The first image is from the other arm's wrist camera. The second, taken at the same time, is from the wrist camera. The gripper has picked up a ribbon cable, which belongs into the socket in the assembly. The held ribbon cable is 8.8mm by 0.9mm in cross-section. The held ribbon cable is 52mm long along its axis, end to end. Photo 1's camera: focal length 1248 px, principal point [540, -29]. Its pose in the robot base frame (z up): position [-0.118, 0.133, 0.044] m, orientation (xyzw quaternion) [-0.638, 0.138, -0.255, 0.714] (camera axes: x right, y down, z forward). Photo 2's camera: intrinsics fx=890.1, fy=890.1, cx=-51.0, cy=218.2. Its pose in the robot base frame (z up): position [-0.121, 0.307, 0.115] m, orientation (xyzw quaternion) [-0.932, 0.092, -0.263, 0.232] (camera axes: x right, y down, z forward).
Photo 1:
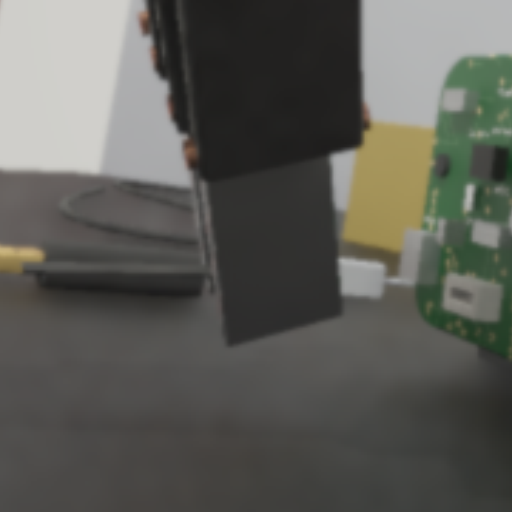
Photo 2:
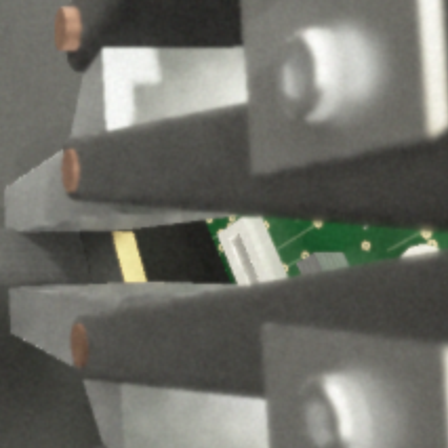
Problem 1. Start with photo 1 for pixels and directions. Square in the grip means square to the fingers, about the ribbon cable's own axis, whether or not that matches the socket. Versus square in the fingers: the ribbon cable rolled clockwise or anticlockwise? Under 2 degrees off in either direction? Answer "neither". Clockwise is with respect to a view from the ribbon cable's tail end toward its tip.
anticlockwise
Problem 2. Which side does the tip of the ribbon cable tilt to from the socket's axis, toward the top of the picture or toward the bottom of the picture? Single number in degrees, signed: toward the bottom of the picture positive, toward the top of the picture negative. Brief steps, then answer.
Tip at [330, 273]
50 mm back along its center line: [34, 267]
If it were straight, that would be at [39, 251]
The difference has a component of 16.4 px toward the bottom of the picture
At about 6.36 px/mm, that's 16.4 / 6.36 = 2.6 mm
Its tail end leans asin(2.6 / 50) = 3° that way, so its tip points toward the top of the picture
Answer: -3
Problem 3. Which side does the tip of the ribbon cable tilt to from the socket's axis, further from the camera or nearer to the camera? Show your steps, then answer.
If it were straight, the ribbon cable would be seen about 69° from end-on
It's seen about 74° from end-on
Its tail end leans 74 - 69 = 5° further from the camera, so its tip points nearer to the camera
Answer: nearer
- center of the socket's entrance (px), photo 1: [460, 296]
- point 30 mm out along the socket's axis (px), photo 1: [311, 286]
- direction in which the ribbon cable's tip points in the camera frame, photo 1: [0.90, 0.12, 0.42]
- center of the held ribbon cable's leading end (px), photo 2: [138, 258]
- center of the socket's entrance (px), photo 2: [244, 262]
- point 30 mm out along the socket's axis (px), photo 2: [112, 266]
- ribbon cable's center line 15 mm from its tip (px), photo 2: [57, 257]
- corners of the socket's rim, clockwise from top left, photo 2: [230, 239], [237, 234], [259, 285], [251, 290]
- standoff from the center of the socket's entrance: 26.8 mm
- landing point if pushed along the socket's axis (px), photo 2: [254, 255]
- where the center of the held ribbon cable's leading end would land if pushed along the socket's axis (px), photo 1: [462, 283]
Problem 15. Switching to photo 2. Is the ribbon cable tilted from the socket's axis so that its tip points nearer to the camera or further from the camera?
nearer
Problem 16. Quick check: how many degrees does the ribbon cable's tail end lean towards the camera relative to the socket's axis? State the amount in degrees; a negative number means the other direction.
-5
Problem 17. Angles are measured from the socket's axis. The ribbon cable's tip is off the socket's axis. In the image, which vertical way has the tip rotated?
Down
